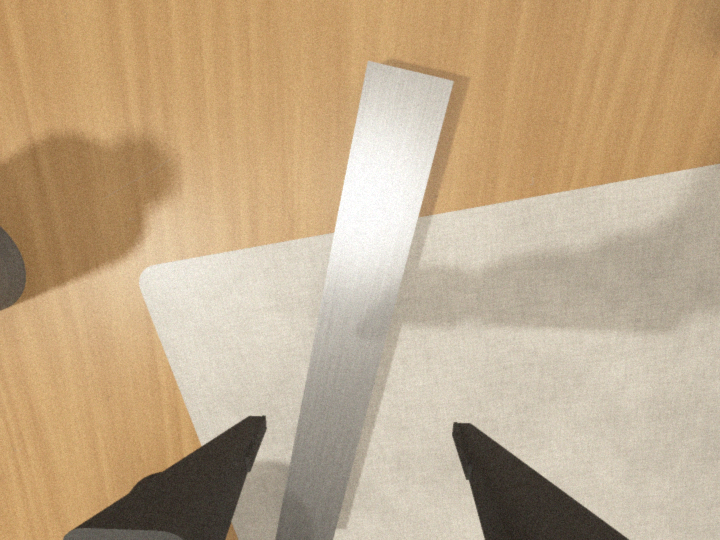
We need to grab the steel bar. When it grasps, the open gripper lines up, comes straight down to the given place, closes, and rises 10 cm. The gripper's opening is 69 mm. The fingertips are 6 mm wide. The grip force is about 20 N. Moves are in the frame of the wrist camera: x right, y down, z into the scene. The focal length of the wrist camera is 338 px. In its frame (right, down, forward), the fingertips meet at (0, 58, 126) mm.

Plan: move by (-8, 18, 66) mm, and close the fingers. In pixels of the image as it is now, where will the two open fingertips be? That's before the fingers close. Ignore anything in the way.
(284, 401) and (406, 405)

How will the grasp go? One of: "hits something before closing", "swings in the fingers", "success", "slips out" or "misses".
swings in the fingers
